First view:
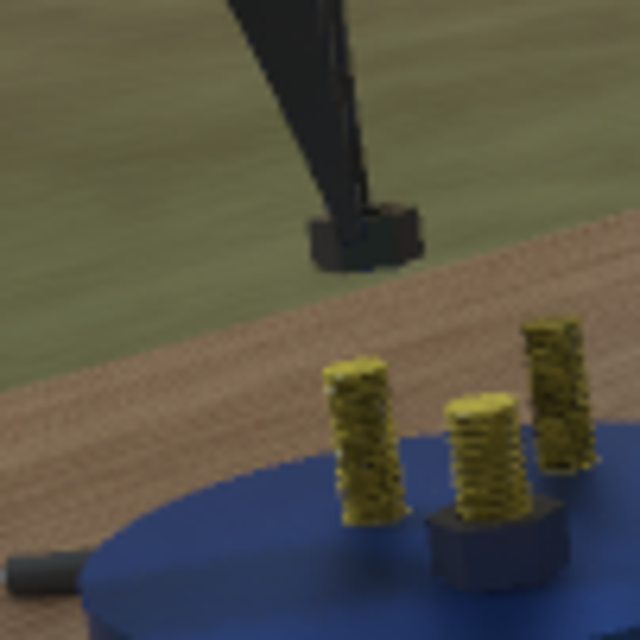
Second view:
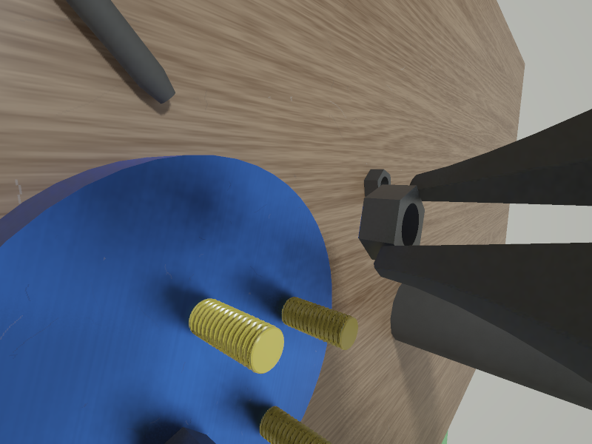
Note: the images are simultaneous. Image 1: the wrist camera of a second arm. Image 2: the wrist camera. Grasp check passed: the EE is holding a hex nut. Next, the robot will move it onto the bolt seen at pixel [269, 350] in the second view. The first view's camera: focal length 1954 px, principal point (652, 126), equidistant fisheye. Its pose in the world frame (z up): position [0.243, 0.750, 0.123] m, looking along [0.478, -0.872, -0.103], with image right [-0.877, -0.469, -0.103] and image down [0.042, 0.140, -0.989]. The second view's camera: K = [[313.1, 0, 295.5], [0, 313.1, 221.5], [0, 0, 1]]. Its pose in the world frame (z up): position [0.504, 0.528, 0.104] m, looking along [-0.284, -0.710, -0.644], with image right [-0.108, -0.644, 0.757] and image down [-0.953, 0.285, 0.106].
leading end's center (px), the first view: (369, 263)
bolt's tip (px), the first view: (354, 365)
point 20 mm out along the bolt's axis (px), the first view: (340, 253)
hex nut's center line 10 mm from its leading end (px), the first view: (362, 213)
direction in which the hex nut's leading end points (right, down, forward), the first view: [0.10, 0.99, 0.10]
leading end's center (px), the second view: (376, 221)
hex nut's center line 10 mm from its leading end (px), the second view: (409, 225)
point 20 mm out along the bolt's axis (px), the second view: (336, 386)
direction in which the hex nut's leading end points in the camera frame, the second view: [-0.76, -0.10, 0.64]
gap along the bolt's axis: 1.06 cm
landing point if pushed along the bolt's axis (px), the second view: (345, 218)
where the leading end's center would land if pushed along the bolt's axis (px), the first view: (375, 316)
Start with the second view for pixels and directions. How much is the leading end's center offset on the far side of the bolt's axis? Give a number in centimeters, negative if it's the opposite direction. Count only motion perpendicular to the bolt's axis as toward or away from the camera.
1.92
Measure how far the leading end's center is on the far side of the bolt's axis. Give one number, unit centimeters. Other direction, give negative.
1.92
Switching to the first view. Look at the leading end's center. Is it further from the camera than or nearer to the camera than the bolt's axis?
further
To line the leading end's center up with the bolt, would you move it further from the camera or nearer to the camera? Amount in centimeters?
nearer, 4.47 cm
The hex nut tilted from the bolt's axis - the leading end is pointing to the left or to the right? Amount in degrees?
0.0°
